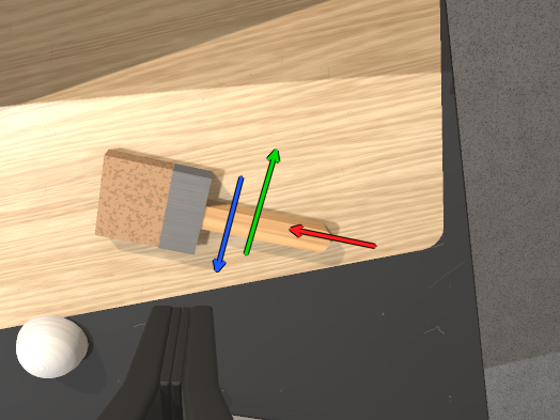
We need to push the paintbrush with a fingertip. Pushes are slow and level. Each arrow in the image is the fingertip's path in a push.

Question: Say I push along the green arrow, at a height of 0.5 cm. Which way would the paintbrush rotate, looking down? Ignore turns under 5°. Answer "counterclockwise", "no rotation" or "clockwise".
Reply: counterclockwise
